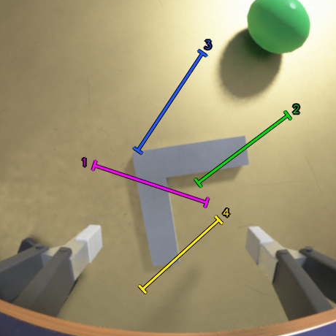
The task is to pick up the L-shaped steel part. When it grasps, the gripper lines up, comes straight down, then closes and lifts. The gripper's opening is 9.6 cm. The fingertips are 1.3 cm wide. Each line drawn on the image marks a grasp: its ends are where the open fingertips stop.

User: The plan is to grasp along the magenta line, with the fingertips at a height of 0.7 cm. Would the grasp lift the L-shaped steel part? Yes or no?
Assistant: Yes
